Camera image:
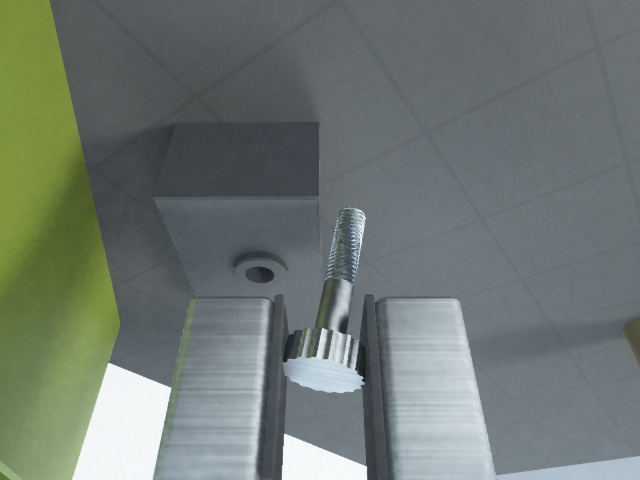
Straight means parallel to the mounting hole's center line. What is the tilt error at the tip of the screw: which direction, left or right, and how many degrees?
Right, 10°

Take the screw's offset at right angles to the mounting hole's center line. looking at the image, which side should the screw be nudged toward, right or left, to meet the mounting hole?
left

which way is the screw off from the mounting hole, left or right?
right

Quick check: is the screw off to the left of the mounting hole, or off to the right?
It's off to the right.

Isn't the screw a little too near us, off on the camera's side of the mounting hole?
Yes

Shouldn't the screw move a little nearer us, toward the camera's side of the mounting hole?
No

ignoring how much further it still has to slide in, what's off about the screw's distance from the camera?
it's too close
